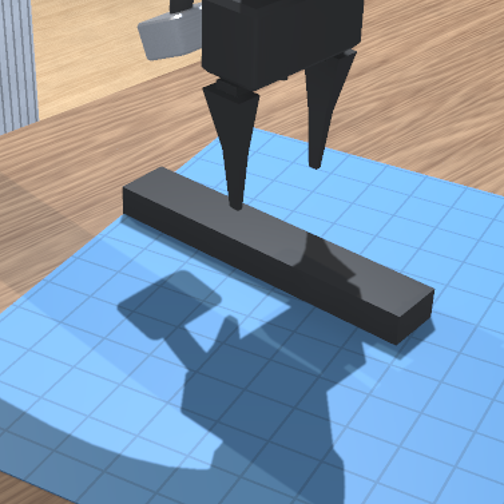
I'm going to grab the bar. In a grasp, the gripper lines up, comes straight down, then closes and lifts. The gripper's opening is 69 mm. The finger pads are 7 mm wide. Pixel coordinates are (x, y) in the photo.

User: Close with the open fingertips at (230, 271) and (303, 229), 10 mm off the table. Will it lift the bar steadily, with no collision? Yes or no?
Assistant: Yes
